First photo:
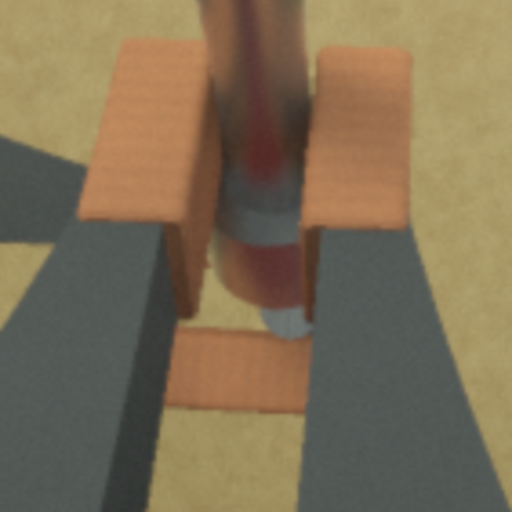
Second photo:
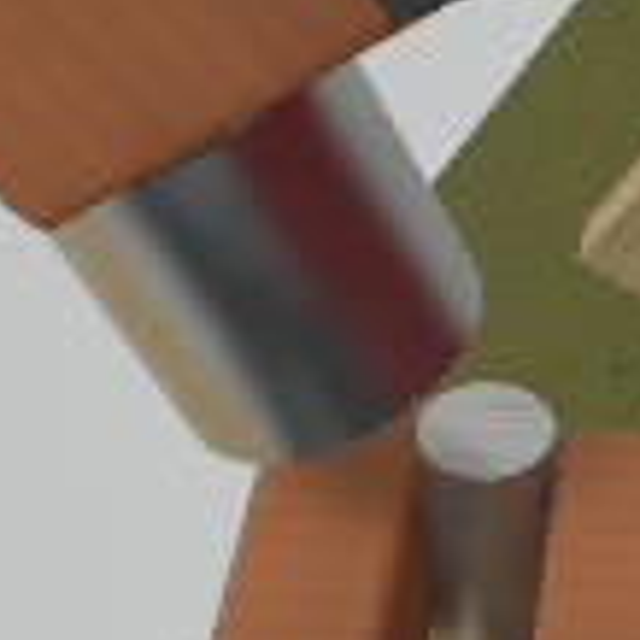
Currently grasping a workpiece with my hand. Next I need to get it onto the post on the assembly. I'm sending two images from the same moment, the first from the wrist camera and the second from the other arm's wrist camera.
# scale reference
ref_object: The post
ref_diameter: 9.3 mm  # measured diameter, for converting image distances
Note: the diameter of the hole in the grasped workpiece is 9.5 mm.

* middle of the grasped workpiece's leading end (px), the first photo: (281, 239)
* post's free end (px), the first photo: (291, 306)
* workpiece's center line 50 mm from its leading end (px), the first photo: (258, 51)
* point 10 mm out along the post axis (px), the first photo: (286, 308)
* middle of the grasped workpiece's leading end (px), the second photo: (334, 346)
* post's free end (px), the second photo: (485, 429)
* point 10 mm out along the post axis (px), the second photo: (481, 319)
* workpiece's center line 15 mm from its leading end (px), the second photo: (220, 170)
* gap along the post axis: 8.2 mm
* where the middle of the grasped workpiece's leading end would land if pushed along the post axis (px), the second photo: (344, 437)
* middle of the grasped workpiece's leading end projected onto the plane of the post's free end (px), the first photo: (286, 240)
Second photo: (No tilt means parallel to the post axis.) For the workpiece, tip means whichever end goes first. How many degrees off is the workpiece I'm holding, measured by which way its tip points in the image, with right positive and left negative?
22°
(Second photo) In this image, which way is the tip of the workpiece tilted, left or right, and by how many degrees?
Right, 22 degrees
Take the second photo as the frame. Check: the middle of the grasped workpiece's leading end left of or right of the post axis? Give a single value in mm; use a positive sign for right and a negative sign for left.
-9.4
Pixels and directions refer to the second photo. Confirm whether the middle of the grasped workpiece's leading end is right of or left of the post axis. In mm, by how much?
left, 9.4 mm
